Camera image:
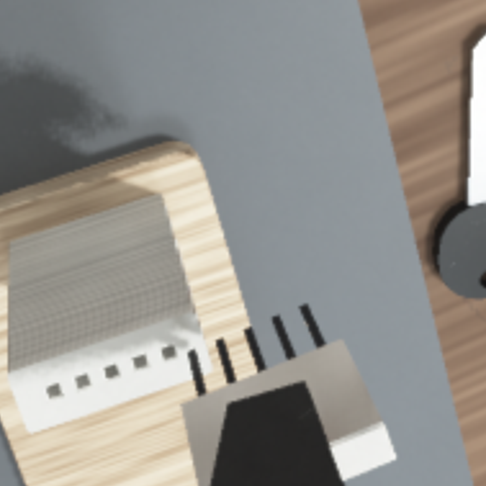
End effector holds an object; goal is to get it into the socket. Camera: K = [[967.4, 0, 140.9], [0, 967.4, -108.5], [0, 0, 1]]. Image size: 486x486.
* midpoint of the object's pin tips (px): (248,331)
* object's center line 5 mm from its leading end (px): (258,359)
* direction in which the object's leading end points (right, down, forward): [-0.11, -0.19, 0.97]
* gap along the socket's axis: 1 mm
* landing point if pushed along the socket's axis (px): (246,324)
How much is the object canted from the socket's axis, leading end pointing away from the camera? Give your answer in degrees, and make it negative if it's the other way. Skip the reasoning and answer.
2
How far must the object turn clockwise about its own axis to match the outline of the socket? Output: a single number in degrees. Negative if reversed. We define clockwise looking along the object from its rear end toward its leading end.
4
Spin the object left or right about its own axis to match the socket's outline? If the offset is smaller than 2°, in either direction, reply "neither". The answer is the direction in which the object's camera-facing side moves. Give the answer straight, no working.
right
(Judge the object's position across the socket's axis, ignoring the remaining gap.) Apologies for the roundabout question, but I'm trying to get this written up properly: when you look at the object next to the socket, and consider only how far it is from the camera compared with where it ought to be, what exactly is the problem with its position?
It's too close to the camera
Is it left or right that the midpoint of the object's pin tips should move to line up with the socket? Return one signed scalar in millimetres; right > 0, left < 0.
-17
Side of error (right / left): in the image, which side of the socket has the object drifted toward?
Right
